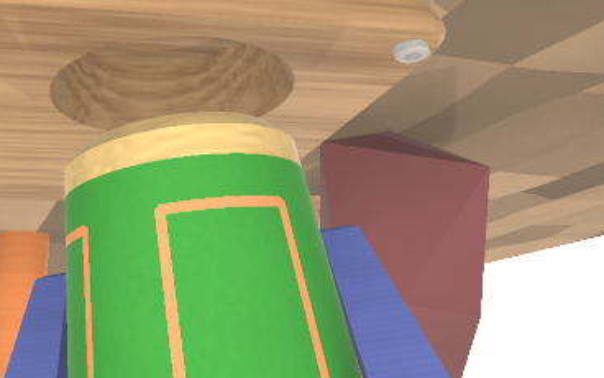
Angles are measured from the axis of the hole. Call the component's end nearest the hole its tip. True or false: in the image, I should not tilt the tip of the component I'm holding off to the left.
True
